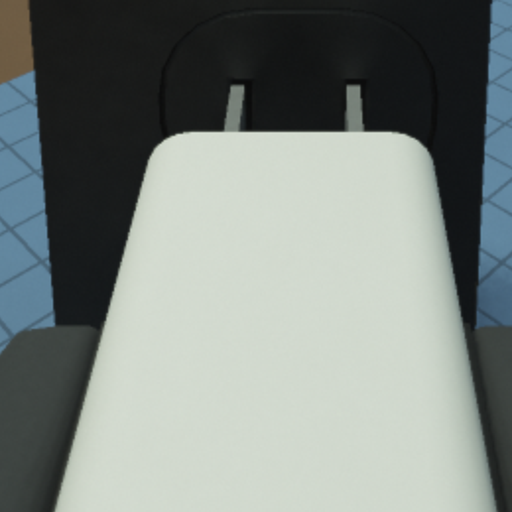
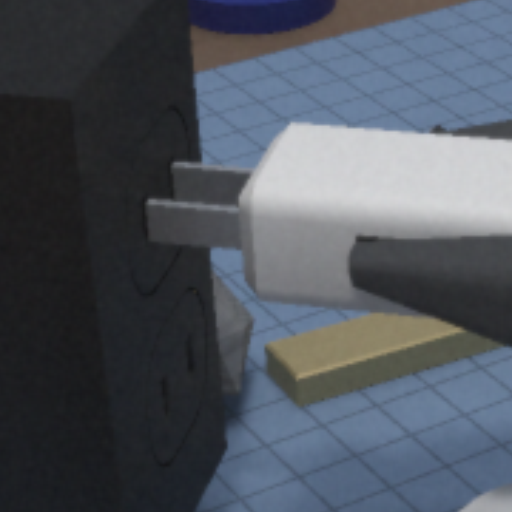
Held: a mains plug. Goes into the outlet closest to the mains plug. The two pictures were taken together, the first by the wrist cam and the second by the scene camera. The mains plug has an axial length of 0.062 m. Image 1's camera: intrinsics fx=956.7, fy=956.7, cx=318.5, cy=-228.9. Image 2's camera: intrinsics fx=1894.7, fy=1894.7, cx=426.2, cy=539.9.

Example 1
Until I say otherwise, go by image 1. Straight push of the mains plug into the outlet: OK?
Yes. It's lined up and straight, so push it straight in.

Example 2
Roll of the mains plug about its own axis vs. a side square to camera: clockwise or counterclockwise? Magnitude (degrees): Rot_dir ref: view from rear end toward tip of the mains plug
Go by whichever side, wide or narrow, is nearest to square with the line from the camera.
Counterclockwise, 2°
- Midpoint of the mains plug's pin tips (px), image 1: (295, 108)
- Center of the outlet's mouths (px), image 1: (298, 109)
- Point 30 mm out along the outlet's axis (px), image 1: (290, 327)
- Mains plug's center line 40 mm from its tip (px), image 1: (283, 440)
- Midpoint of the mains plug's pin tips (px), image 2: (160, 200)
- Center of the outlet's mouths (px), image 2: (160, 201)
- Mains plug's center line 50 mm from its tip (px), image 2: (483, 229)
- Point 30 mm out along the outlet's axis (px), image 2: (351, 218)
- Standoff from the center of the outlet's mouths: 0.2 mm
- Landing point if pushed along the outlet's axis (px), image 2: (159, 200)
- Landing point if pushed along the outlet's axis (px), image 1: (295, 108)
